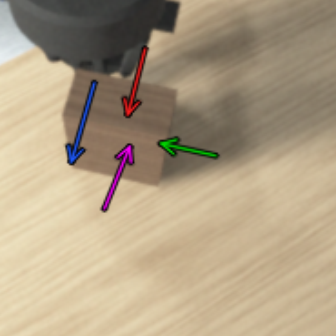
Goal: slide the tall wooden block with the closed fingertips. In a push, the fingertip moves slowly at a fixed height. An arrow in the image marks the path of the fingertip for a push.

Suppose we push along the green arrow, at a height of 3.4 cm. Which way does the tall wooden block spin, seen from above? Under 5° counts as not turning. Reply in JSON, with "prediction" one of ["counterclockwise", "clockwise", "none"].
{"prediction": "none"}
